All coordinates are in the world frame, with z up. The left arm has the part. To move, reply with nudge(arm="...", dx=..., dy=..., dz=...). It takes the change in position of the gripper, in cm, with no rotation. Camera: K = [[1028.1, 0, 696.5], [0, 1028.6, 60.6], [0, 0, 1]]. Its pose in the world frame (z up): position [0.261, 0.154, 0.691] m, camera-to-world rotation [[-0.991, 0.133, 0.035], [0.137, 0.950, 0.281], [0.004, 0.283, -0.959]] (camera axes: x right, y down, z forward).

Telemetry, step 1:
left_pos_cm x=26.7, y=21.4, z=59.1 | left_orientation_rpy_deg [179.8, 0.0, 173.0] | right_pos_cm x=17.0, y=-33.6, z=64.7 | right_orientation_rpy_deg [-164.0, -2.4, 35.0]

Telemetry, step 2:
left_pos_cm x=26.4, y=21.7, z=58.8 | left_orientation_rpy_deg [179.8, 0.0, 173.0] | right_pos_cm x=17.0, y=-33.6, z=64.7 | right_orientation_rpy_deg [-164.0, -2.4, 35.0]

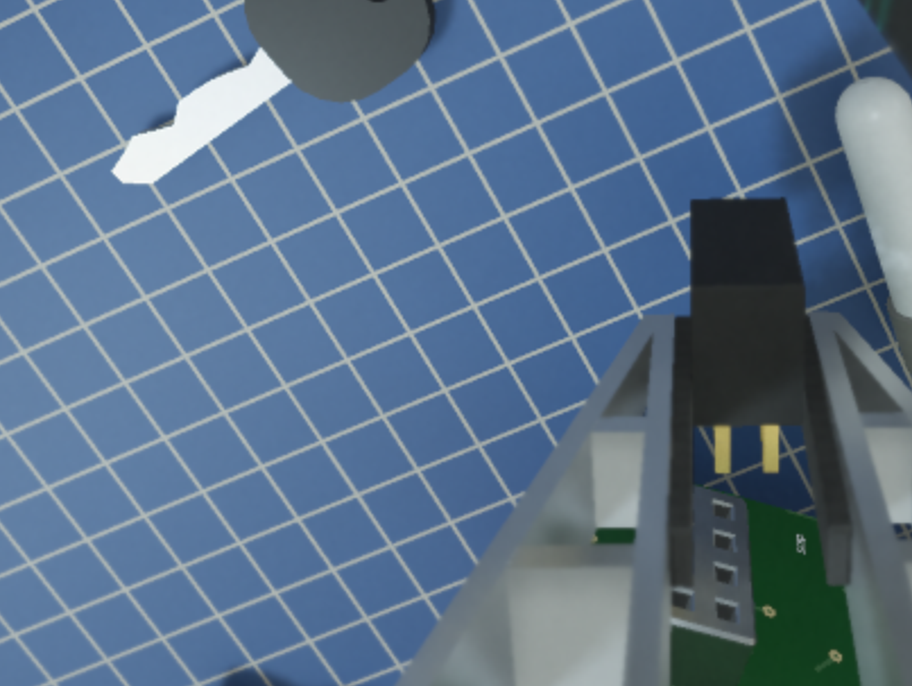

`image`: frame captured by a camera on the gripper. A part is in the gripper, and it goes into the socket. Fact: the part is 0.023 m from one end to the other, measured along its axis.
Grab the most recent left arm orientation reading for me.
[179.8, 0.0, 173.0]
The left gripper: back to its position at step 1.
nudge(arm="left", dx=0.3, dy=-0.3, dz=0.3)
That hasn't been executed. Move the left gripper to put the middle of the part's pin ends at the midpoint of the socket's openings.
nudge(arm="left", dx=0.6, dy=1.3, dz=0.4)
